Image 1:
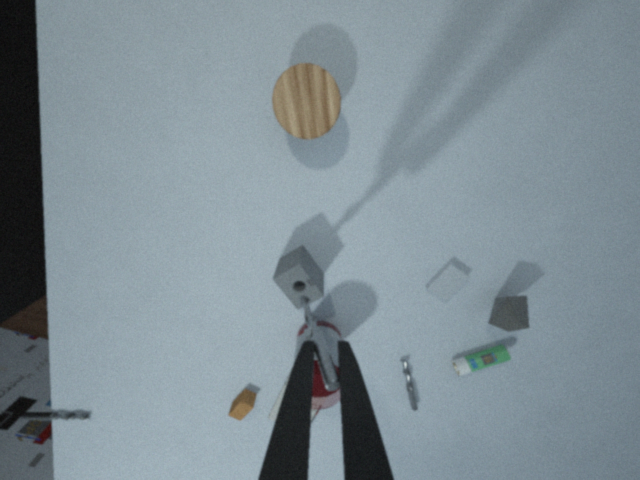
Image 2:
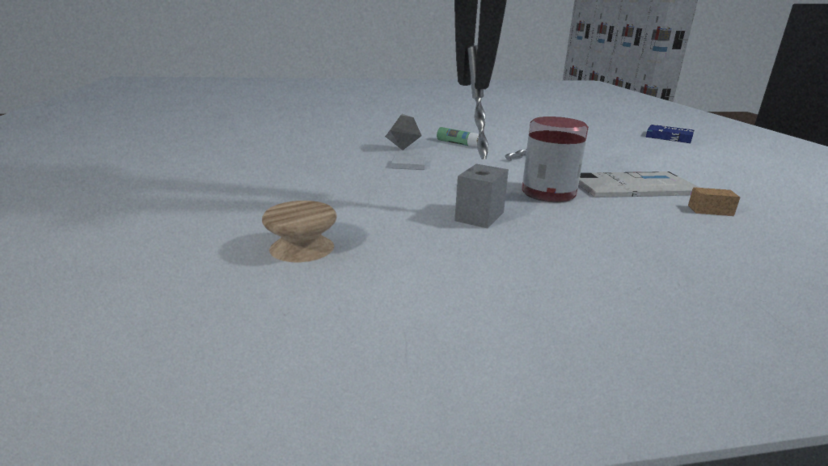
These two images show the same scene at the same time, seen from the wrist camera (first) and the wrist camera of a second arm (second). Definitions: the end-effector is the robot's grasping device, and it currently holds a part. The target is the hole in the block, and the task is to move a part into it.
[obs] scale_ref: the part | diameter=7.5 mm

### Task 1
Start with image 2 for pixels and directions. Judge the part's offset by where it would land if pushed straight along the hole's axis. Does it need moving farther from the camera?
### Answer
No.
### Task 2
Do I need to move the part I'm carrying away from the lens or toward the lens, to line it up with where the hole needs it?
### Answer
I need to move it toward the lens.
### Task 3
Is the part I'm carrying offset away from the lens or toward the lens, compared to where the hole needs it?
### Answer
It's offset away from the lens.
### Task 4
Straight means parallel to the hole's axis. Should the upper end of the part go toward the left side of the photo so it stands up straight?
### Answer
No
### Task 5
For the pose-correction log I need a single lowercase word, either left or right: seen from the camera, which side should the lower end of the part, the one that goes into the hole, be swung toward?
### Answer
left
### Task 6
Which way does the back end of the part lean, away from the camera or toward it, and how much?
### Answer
Away from the camera, 12 degrees.
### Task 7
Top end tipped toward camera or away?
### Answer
away
